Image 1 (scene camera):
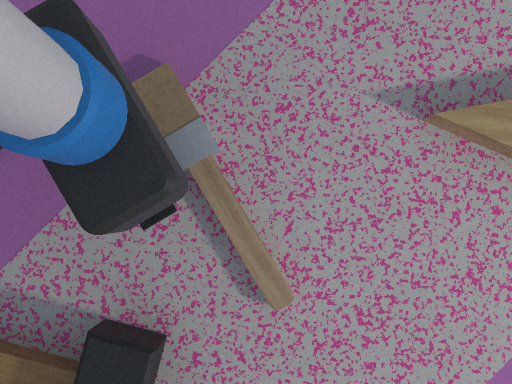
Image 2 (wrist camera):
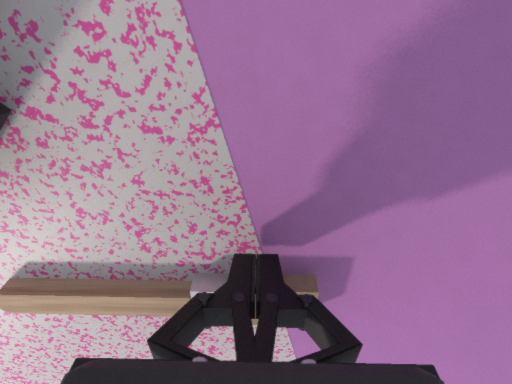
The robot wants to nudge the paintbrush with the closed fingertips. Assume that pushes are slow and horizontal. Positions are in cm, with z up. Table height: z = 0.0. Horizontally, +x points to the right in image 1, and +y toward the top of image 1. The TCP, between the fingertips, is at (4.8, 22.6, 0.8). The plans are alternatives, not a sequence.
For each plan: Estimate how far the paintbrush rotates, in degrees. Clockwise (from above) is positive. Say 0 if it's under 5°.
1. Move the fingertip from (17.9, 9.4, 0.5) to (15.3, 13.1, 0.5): 0
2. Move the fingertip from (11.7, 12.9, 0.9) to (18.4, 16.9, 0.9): -34
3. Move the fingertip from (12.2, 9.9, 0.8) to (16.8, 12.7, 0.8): -15
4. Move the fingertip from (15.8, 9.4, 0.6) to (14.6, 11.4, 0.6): 0
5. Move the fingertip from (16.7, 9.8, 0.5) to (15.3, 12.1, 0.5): 0
